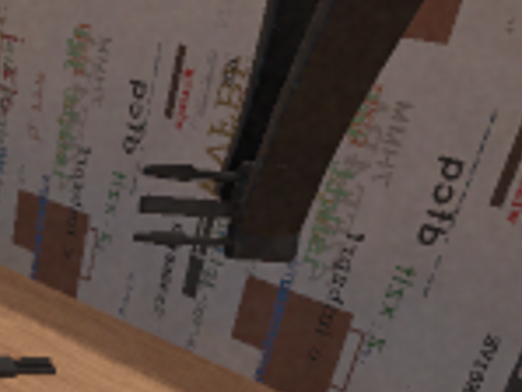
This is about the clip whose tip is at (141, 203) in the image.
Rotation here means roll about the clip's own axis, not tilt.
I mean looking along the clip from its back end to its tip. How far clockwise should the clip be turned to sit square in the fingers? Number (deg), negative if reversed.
-29.1
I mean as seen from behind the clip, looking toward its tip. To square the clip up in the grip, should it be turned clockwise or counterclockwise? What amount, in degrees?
29.1° counterclockwise
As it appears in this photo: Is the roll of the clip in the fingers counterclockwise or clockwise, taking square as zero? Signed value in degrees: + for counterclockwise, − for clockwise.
29.1
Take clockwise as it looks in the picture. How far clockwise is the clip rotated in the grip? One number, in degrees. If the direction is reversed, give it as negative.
-29.1
